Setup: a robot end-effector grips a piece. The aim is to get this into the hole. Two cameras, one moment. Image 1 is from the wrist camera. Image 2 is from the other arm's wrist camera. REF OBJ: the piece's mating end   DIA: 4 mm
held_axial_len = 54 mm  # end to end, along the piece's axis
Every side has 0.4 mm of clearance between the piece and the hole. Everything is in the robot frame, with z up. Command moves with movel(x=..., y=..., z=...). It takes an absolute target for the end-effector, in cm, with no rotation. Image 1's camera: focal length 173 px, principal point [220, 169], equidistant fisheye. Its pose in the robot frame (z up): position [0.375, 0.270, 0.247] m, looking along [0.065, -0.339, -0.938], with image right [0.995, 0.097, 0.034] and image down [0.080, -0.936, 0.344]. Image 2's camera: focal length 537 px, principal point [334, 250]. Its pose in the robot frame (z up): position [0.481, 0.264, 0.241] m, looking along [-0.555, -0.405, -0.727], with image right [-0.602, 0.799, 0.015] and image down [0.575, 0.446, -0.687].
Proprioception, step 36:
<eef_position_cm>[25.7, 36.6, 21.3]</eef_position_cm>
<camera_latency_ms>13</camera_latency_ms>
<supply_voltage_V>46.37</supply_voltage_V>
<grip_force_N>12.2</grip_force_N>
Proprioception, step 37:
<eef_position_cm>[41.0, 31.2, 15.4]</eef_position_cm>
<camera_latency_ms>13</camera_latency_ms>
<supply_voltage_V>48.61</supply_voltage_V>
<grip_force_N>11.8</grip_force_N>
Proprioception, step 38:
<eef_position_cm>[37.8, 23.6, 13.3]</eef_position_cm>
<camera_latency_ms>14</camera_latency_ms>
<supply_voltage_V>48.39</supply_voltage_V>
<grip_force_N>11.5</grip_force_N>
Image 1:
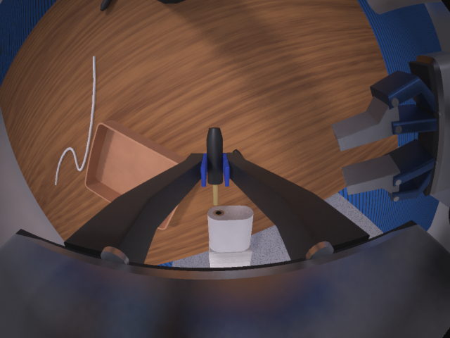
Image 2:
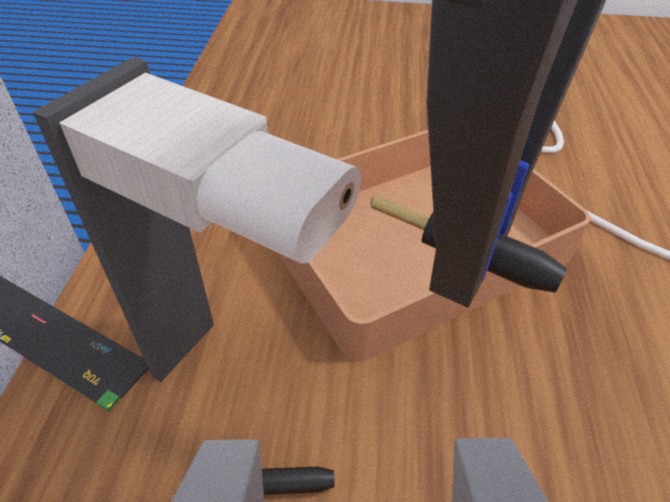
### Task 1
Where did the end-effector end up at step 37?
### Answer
[41.0, 31.2, 15.4]

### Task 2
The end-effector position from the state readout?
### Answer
[37.8, 23.6, 13.3]

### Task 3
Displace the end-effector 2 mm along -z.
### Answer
movel(x=37.8, y=23.6, z=13.1)
